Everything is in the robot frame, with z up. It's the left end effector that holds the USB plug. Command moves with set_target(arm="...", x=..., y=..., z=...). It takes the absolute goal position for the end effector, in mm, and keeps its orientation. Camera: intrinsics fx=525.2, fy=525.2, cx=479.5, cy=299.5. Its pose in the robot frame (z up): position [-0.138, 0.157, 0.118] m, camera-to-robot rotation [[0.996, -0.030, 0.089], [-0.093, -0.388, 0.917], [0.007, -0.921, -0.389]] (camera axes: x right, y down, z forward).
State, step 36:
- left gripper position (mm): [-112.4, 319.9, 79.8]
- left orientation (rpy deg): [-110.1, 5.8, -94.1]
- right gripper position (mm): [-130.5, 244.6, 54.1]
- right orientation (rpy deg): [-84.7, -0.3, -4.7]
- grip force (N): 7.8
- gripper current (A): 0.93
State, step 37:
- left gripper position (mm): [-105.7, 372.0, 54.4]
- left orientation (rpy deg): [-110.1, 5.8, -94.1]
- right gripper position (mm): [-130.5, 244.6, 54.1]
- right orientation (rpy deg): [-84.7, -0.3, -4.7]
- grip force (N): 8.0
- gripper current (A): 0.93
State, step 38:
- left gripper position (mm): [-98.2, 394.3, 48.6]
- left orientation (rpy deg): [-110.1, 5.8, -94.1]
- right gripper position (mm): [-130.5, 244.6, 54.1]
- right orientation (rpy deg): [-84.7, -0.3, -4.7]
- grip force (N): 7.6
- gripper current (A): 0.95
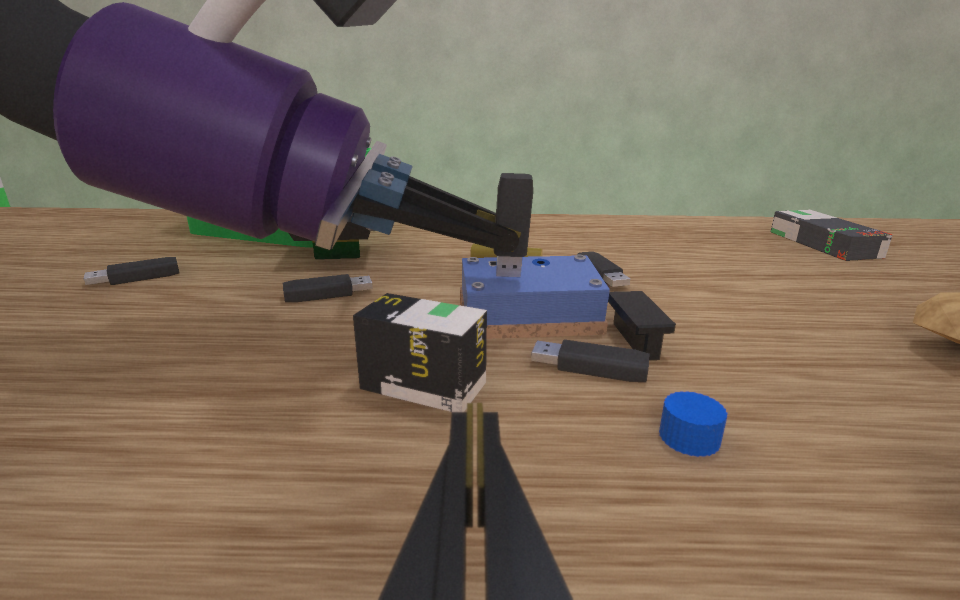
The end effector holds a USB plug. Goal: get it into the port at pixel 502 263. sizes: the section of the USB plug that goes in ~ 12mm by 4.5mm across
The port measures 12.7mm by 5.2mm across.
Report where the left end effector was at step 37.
[-105.7, 372.0, 54.4]
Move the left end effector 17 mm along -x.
set_target(arm="left", x=-115.2, y=394.3, z=48.6)
